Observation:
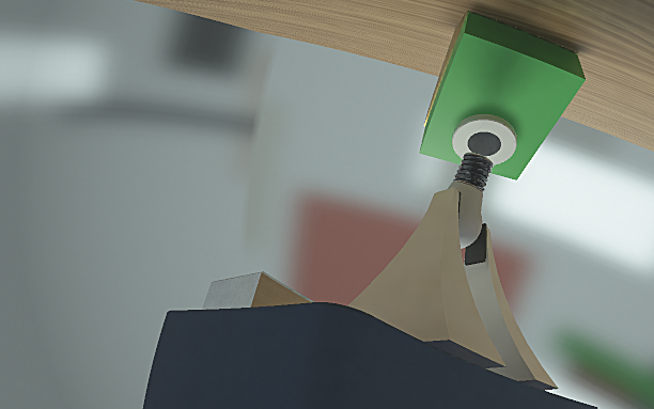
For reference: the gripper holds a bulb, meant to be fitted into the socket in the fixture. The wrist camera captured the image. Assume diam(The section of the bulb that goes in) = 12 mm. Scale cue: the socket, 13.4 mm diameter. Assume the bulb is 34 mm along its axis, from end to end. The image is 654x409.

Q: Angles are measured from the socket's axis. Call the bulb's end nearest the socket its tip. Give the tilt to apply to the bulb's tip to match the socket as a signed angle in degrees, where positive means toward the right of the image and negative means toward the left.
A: -17°
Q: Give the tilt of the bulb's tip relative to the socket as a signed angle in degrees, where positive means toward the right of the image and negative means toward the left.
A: +17°
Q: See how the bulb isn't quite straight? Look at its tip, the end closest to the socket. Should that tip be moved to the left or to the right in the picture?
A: Left
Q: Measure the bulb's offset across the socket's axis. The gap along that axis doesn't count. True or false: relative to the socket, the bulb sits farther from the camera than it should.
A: False
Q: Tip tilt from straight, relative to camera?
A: 23° toward the camera.
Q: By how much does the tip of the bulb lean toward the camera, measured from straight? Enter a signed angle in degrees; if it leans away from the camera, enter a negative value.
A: 23°
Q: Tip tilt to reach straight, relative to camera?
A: 23° away from the camera.
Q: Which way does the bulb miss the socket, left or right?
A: left
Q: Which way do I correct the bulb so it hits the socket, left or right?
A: right
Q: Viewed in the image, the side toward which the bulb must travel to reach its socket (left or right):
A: Right
